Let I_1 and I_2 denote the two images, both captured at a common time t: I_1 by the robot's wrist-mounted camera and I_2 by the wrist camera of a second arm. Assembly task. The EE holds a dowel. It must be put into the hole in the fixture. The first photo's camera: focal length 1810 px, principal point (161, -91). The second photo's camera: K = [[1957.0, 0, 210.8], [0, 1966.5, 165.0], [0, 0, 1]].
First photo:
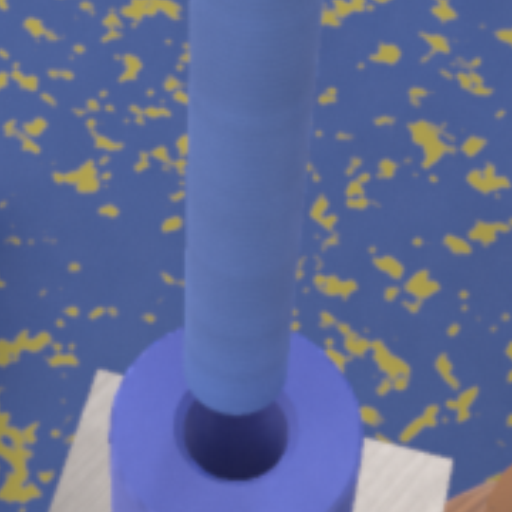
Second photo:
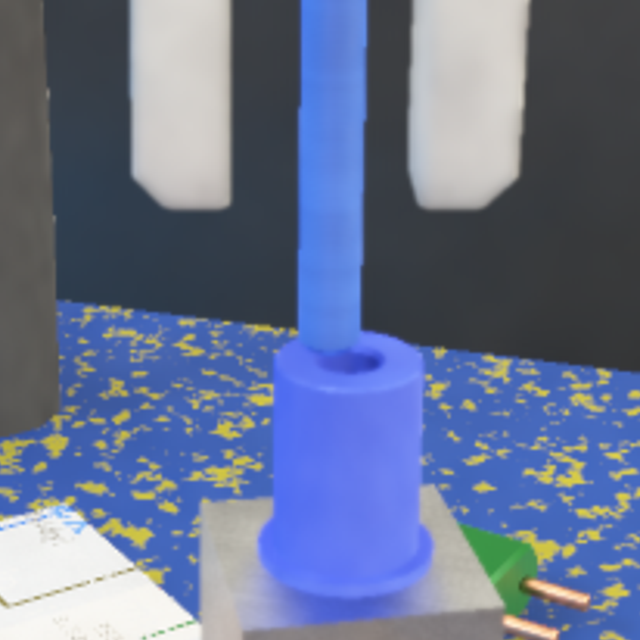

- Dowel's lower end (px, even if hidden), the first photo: (235, 374)
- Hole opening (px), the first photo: (236, 426)
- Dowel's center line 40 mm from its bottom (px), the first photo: (253, 48)
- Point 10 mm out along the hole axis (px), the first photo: (240, 360)
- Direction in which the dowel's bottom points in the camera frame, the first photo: [0.00, 0.70, 0.72]
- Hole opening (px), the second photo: (348, 358)
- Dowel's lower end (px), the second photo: (328, 346)
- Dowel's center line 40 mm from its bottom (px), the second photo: (333, 53)
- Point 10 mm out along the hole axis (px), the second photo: (350, 288)
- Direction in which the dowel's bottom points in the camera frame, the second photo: [0.00, 0.95, 0.31]
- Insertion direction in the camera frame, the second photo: [0.00, 0.95, 0.31]
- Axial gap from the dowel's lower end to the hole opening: 2.4 mm
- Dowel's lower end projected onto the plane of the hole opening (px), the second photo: (328, 363)
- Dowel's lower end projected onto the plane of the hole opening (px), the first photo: (234, 390)
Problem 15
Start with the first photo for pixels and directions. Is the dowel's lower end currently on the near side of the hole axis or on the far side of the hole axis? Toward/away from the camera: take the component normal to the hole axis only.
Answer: Far side
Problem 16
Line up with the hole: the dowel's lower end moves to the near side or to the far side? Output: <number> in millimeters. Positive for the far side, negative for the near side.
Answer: -3.1
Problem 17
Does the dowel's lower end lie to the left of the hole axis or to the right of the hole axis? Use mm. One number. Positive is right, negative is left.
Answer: -0.3
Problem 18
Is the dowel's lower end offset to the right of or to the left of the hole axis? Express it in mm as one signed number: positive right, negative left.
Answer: -0.3
